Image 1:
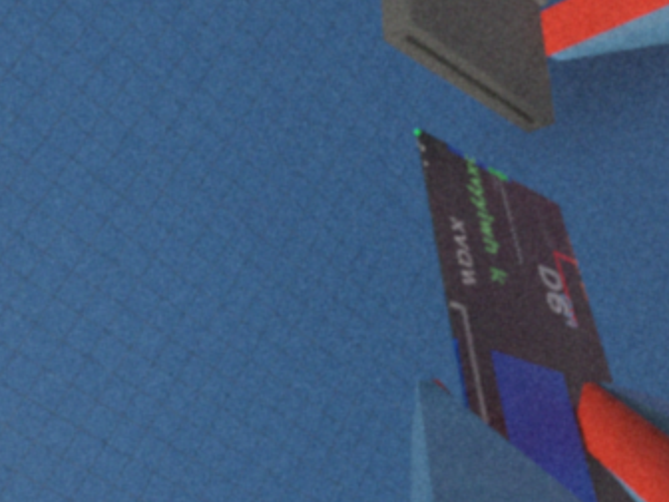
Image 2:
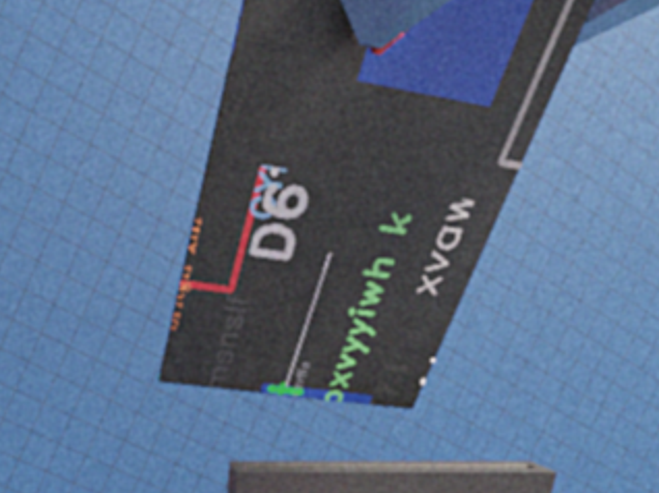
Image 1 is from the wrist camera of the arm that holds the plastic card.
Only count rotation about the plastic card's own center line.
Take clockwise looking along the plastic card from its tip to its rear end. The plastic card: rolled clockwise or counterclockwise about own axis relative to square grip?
Counterclockwise
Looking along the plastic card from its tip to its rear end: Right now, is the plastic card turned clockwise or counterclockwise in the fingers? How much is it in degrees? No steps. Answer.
Counterclockwise, 31°
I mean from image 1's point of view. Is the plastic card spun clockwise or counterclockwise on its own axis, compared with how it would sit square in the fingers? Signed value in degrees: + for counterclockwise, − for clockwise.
-31
